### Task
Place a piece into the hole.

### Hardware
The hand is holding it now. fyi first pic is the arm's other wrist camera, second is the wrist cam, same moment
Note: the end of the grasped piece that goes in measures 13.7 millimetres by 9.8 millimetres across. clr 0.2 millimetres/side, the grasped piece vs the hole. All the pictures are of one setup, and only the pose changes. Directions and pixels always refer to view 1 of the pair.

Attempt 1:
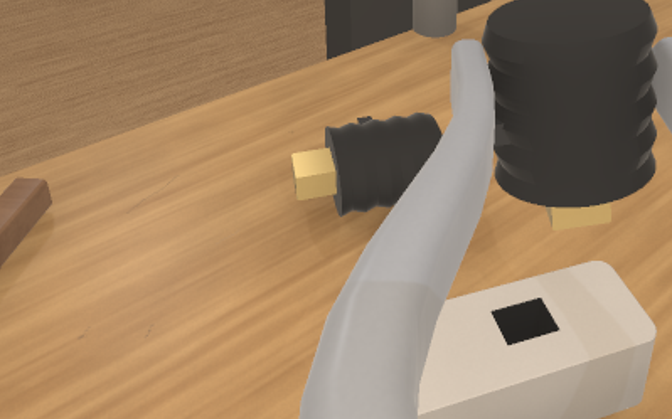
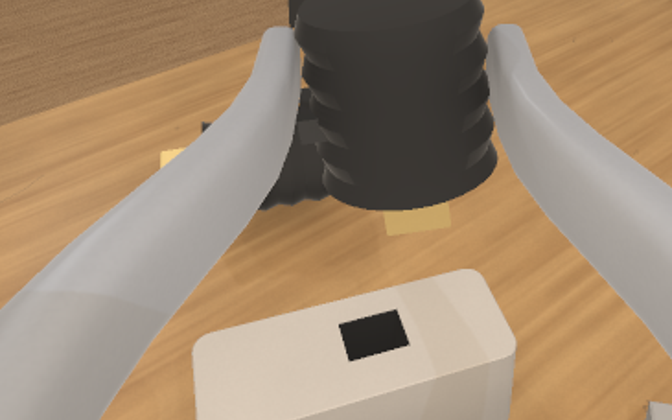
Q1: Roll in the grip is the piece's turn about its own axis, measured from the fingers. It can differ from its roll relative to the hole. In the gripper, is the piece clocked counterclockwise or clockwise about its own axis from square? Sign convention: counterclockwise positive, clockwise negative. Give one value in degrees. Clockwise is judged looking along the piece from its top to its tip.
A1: 1

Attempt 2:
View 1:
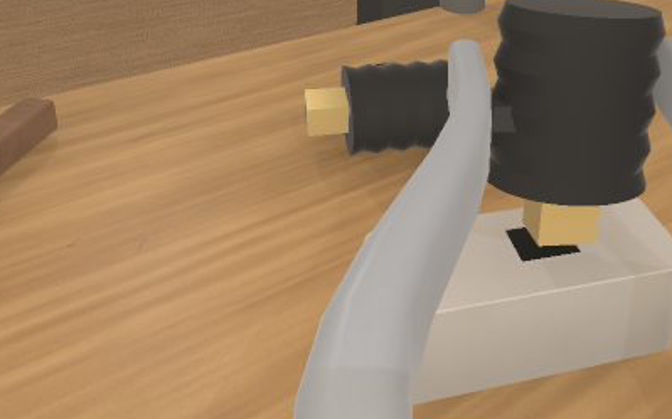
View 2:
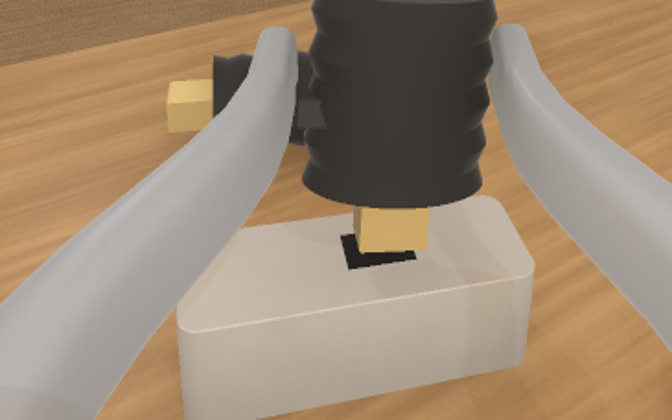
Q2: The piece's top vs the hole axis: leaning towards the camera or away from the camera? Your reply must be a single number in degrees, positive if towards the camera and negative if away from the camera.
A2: -11
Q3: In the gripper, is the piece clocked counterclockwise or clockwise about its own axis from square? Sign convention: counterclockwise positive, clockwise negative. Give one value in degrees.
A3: 9

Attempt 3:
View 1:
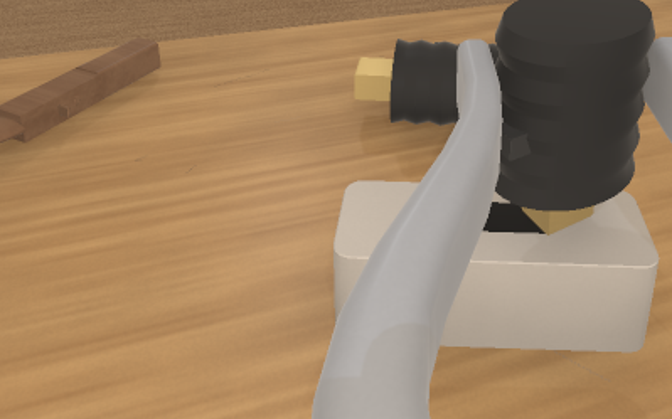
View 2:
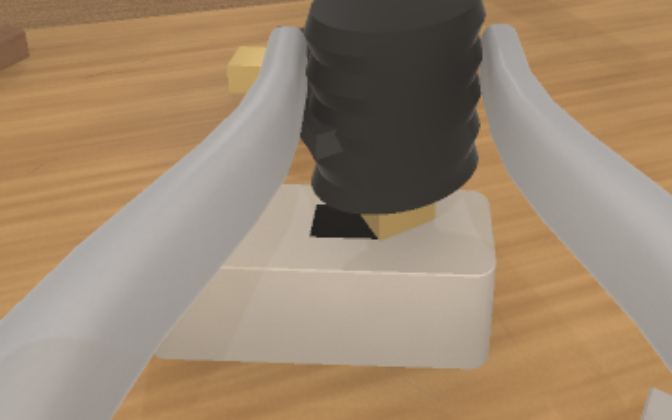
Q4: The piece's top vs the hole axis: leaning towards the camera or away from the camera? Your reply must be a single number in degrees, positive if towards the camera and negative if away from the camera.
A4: 2
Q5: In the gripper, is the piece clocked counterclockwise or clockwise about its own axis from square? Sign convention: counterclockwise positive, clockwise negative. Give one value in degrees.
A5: 27

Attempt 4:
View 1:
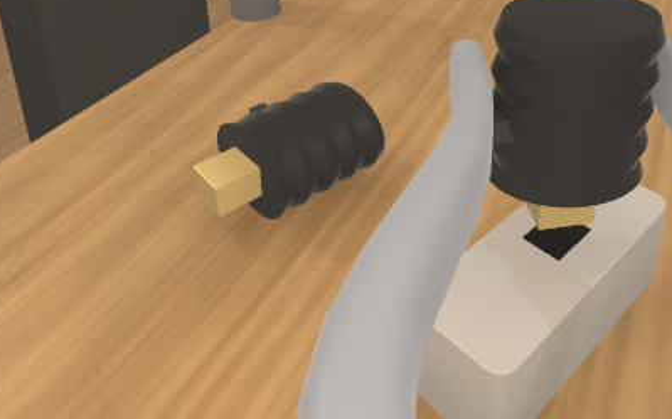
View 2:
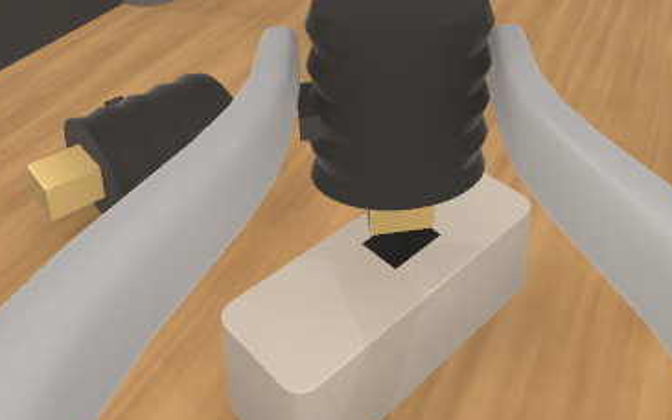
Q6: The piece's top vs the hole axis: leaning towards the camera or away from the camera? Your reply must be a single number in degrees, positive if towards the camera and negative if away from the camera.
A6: 0
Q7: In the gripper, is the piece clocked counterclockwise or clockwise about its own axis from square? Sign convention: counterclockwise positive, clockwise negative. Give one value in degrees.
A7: 8
